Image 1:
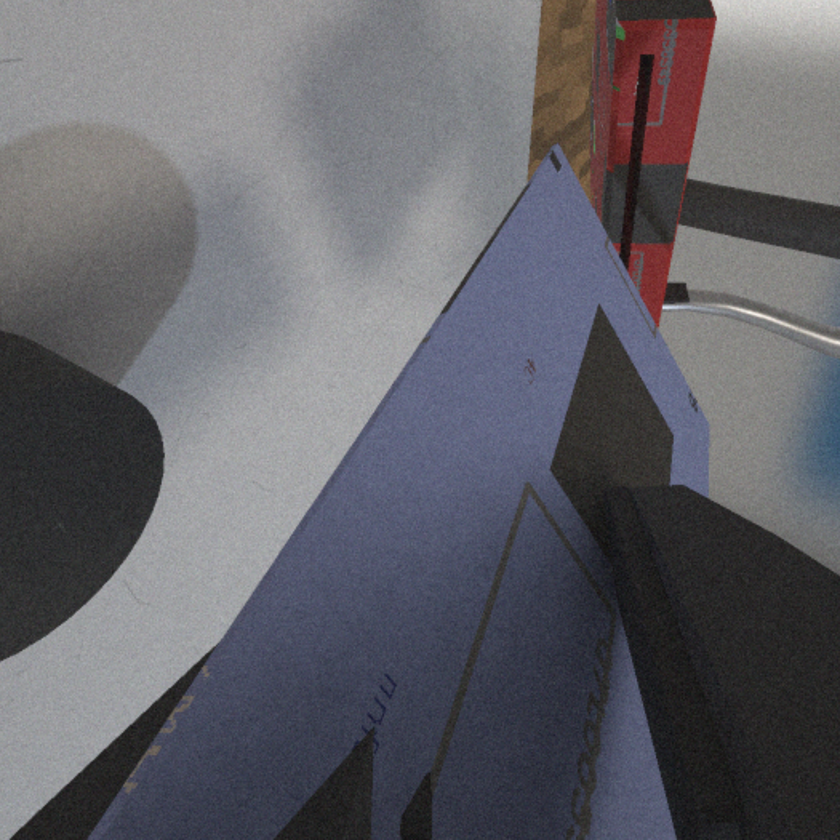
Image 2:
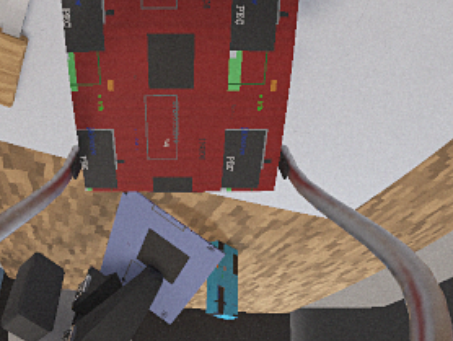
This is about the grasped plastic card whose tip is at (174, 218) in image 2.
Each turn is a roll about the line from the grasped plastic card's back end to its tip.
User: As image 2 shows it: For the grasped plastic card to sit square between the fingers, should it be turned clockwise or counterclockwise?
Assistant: counterclockwise
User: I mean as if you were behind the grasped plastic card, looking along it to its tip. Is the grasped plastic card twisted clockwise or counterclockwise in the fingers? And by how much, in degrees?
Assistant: counterclockwise, 25.9°
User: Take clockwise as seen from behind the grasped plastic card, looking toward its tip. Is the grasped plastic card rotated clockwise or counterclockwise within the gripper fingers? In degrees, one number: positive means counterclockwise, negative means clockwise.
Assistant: 25.9
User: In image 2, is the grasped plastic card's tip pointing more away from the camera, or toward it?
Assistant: toward
